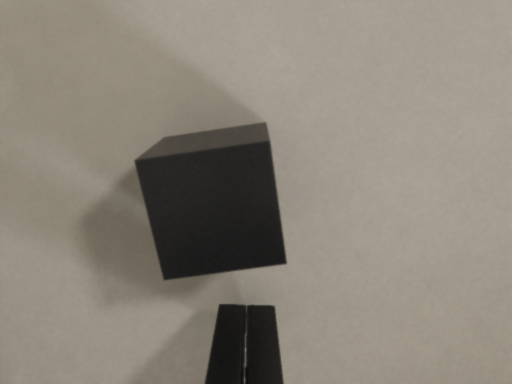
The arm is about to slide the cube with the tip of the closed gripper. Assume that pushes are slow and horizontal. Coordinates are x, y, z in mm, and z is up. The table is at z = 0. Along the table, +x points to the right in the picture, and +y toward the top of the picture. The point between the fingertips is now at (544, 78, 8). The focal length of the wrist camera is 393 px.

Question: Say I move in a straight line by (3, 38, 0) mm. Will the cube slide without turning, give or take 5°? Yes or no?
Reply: No

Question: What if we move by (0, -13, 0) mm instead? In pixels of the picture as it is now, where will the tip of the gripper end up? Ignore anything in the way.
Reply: (246, 355)
